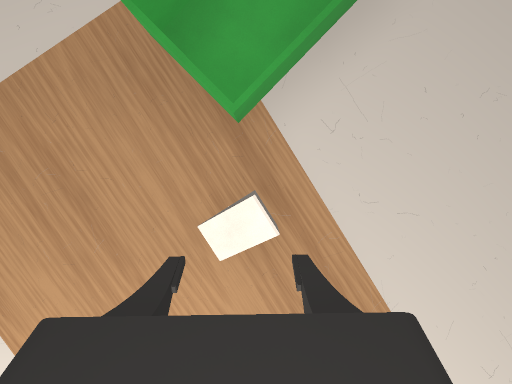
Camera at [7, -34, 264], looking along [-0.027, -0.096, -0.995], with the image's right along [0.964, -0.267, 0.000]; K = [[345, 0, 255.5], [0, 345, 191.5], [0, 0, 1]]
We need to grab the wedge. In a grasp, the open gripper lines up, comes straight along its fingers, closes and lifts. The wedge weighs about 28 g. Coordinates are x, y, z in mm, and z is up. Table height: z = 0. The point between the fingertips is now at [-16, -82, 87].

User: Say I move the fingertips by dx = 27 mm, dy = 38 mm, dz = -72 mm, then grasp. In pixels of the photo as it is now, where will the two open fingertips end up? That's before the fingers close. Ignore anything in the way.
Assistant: [226, 170] and [304, 169]

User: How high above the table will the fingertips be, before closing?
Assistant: 16 mm

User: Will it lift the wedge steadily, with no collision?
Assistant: No

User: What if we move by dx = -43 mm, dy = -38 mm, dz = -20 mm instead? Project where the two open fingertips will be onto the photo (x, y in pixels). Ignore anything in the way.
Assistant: [140, 327] and [234, 326]

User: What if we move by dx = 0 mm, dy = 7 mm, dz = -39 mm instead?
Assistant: [194, 230] and [282, 229]
